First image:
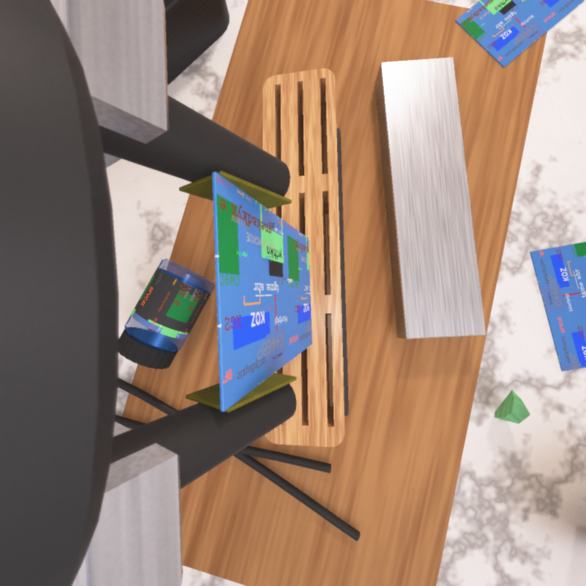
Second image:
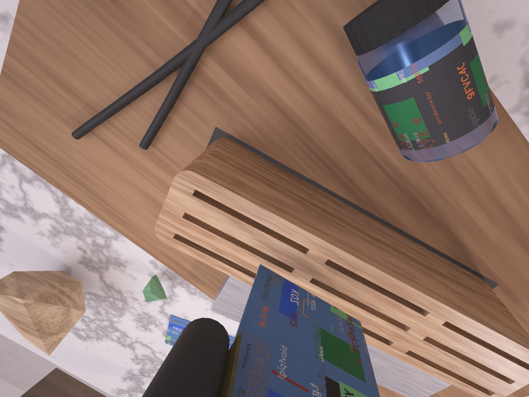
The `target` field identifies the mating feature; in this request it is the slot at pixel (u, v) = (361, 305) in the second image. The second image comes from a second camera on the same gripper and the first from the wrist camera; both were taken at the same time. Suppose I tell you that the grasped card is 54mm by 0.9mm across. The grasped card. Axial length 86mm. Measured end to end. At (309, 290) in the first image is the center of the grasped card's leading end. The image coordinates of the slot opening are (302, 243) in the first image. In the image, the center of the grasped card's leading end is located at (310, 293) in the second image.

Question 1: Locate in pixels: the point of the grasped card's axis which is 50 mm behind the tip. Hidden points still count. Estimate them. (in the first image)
(274, 291)
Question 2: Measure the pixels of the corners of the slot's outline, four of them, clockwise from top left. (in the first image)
(298, 193), (304, 192), (306, 295), (300, 295)
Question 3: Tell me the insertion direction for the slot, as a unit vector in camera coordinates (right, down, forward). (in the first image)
[0.15, 0.09, 0.98]
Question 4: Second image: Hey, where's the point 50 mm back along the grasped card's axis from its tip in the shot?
(311, 391)
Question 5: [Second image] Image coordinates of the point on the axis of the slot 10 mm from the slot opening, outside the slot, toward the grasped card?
(364, 322)
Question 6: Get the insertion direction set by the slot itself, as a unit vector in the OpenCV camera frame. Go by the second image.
[0.12, -0.44, 0.89]
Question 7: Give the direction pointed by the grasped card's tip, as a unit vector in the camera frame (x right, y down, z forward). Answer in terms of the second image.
[0.13, -0.27, 0.95]
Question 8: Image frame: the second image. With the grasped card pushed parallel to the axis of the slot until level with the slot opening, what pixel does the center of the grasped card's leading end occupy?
(309, 286)
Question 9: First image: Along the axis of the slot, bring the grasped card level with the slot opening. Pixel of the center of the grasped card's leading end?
(310, 291)
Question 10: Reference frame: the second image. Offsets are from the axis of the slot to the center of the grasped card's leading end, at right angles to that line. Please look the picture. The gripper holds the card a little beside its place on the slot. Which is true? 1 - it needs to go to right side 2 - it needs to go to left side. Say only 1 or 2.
1
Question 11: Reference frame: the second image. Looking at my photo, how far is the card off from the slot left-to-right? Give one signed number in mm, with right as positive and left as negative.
-22.8 mm
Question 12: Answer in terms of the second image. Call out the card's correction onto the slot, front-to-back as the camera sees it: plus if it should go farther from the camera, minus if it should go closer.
+13.6 mm
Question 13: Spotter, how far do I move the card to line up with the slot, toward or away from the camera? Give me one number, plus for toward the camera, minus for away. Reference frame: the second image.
-13.6 mm
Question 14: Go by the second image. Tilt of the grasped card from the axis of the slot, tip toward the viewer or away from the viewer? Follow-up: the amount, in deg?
Away, 10°
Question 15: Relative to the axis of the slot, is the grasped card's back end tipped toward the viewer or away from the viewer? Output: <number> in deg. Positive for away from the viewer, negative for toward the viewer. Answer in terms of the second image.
-10
